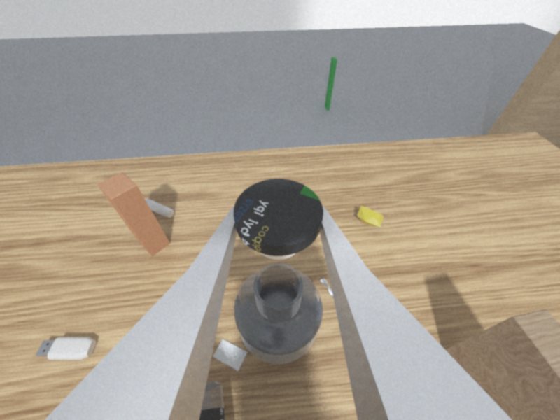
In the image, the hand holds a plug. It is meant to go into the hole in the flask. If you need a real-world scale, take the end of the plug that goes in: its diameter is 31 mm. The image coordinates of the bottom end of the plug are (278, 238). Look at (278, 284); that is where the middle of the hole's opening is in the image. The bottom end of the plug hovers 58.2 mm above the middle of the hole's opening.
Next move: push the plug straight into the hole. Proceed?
Yes. It's lined up and straight, so slide it straight in.

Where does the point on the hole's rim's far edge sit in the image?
(278, 265)

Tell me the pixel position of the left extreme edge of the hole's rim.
(257, 284)

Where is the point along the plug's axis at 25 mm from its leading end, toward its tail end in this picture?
(278, 209)

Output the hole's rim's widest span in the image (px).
43 px

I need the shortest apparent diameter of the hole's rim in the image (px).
40 px

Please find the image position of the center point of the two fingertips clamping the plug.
(278, 210)

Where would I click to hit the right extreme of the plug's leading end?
(301, 238)

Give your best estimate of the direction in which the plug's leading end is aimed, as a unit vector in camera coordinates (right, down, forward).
[0.00, 0.66, 0.76]

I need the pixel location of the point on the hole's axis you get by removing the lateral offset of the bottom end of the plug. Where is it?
(278, 238)

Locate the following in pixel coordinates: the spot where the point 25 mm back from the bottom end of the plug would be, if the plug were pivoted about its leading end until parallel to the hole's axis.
(278, 209)

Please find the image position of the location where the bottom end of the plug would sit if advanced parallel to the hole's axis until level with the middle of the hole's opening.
(278, 284)
